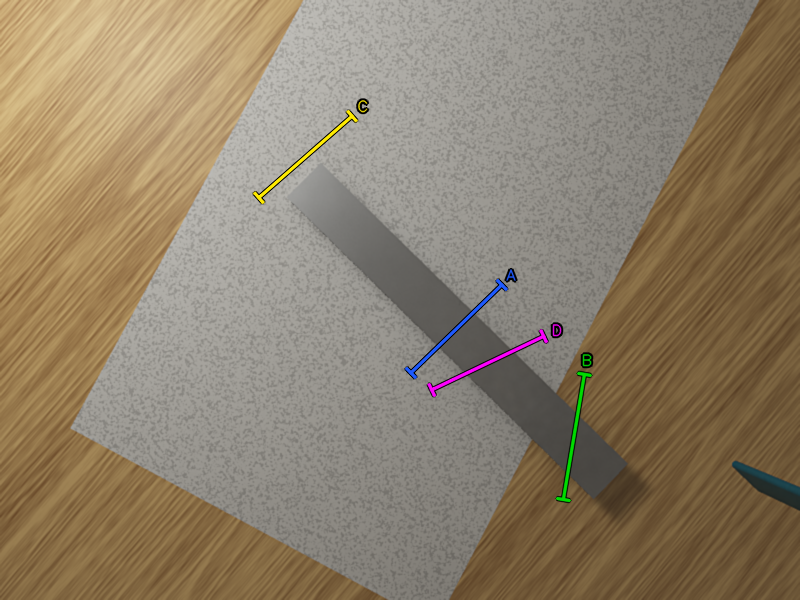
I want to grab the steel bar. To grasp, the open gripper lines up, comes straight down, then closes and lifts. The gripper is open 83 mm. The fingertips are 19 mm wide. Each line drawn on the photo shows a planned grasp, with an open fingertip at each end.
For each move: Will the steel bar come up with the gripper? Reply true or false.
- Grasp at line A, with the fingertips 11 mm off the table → true
